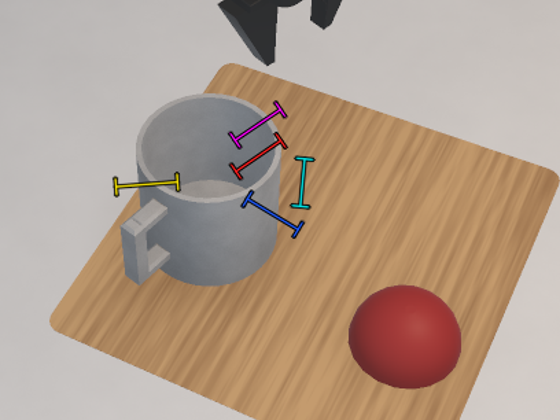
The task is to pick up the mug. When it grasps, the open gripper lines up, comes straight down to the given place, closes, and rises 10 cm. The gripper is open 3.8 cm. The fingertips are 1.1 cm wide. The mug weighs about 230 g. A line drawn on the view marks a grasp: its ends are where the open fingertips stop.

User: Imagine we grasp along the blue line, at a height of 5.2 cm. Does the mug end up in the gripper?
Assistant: Yes.
